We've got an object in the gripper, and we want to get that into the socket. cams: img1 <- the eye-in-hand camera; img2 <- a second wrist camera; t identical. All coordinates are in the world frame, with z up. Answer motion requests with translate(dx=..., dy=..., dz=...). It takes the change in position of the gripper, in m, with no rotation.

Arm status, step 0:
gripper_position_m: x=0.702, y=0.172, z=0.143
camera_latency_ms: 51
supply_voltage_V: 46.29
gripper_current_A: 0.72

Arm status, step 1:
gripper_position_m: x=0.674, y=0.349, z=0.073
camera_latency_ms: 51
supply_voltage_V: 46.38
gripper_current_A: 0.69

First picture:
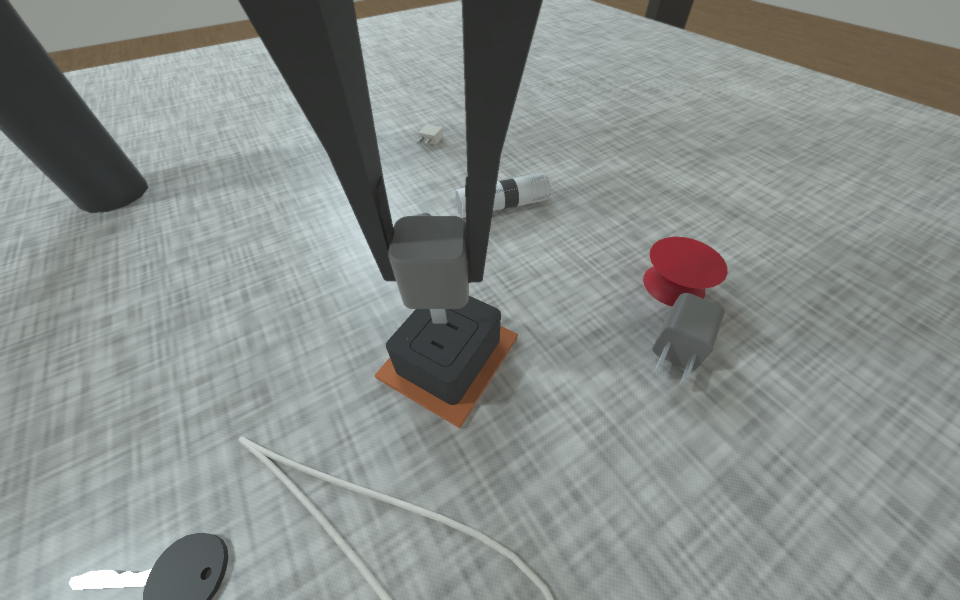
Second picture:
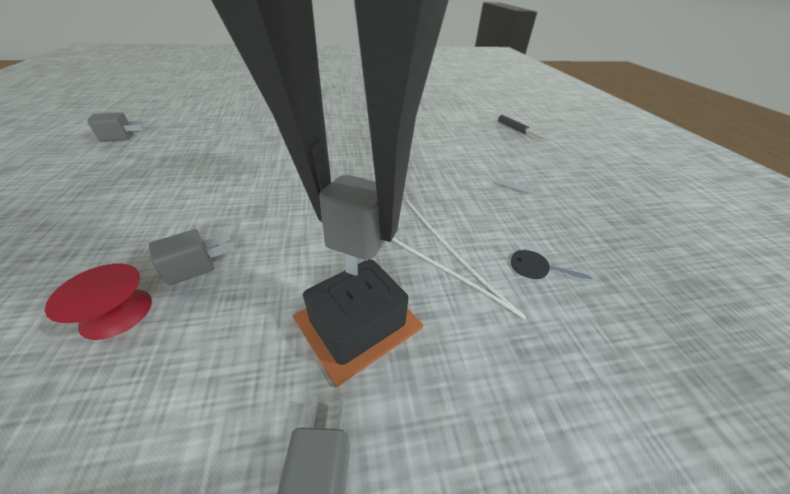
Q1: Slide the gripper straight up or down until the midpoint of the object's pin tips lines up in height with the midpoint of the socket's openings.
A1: translate(dx=0.000, dy=0.000, dz=-0.020)

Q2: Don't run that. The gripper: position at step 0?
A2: x=0.702, y=0.172, z=0.143

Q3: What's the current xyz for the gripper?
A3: x=0.674, y=0.349, z=0.073
